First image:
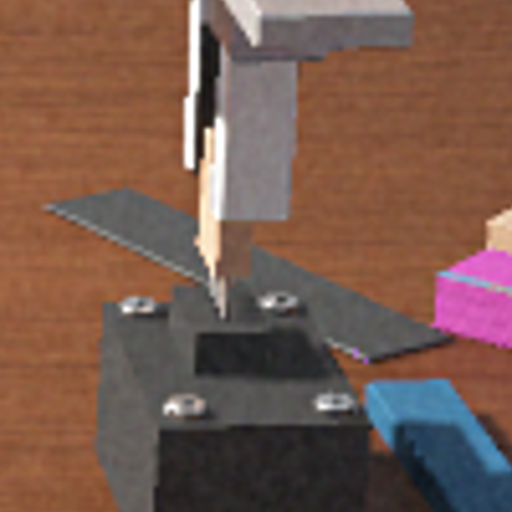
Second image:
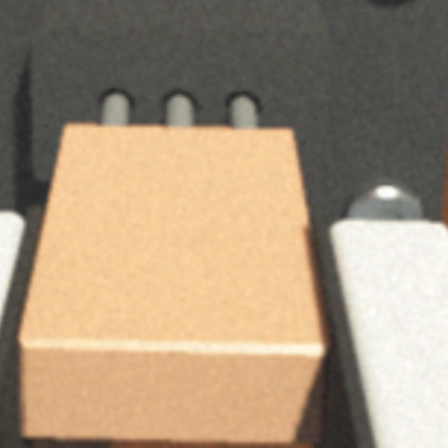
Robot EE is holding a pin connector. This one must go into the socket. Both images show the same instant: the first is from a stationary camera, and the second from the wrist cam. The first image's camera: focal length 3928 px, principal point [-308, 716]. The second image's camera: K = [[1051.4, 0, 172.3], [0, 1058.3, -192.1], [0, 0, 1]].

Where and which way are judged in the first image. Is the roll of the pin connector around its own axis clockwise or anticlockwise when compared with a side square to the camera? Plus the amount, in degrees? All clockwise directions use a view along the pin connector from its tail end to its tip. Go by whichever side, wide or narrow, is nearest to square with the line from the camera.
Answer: Can't tell exactly from this view: probably between 1 deg anticlockwise and 35 deg anticlockwise. I'd look again from closer, or from another side.
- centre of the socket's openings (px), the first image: [221, 307]
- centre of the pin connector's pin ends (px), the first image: [220, 306]
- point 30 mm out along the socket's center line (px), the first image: [232, 142]
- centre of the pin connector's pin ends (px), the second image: [178, 107]
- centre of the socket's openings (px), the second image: [178, 108]
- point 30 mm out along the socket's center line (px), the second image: [173, 395]
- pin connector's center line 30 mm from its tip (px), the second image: [173, 395]
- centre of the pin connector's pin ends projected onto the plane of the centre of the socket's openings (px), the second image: [179, 106]
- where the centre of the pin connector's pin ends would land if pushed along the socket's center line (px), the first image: [220, 307]
